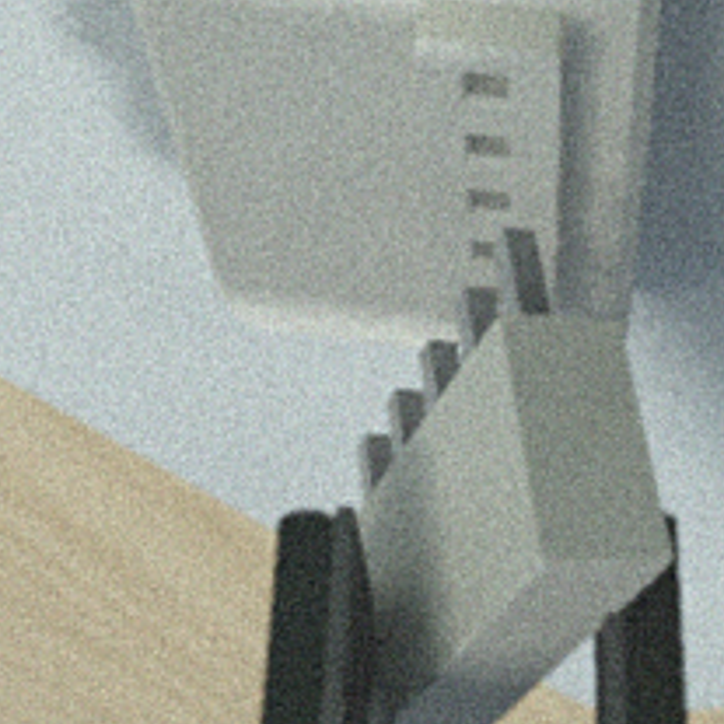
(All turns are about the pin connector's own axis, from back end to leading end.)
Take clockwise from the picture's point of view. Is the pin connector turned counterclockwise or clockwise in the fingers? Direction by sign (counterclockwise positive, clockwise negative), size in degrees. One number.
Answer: -23
